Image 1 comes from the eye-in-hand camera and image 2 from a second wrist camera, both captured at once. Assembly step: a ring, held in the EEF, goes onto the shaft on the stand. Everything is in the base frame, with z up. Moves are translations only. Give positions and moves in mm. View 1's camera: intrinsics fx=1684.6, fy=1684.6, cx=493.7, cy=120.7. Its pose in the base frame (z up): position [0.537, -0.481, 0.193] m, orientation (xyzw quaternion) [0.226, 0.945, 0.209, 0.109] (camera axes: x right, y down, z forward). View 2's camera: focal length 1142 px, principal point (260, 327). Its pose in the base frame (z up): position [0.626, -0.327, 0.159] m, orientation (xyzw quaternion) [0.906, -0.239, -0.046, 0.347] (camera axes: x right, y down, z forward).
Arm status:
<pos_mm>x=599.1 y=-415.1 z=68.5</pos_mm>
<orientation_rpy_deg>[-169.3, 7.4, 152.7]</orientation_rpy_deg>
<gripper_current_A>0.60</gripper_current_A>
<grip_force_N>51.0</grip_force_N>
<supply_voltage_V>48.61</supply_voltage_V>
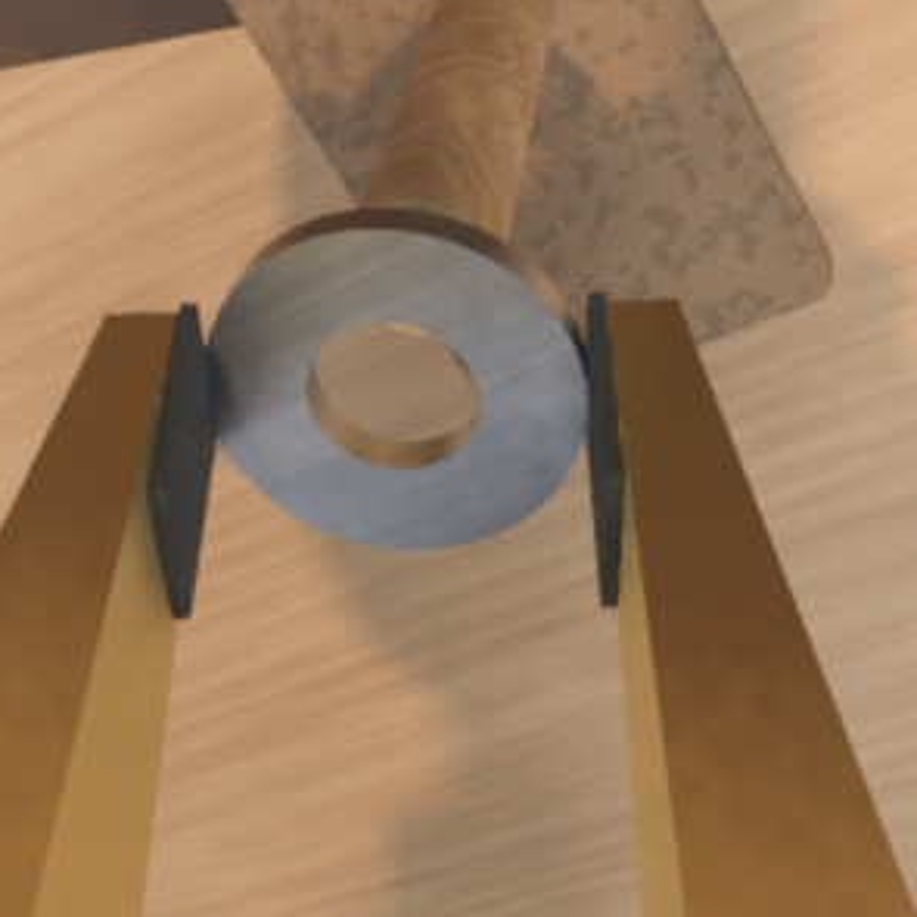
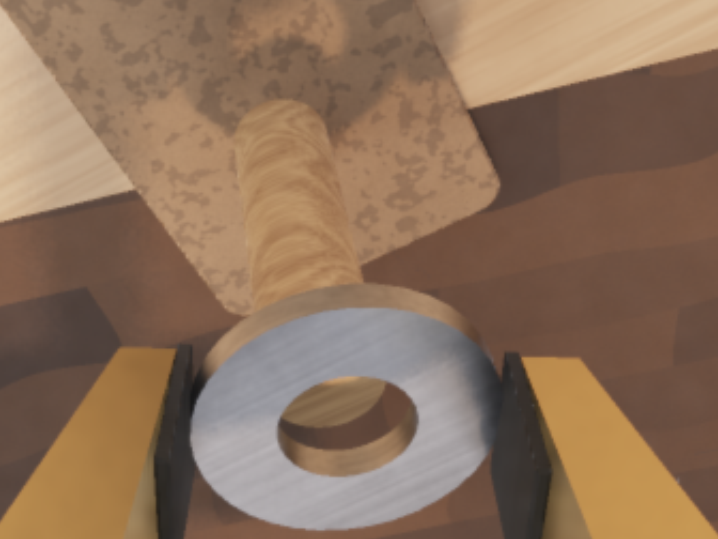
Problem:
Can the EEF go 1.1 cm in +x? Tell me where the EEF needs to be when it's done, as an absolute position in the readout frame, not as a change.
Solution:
x=610.1 y=-415.1 z=68.5

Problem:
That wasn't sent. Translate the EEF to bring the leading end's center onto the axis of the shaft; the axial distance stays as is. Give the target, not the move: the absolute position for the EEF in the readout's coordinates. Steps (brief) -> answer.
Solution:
Now at x=599.1 y=-415.1 z=68.5
Move by x=-3.1 y=-4.6 z=0.0
x: 599.1 - 3.1 = 596.0
y: -415.1 - 4.6 = -419.7
z: 68.5 + 0.0 = 68.5
So: x=596.0 y=-419.7 z=68.5
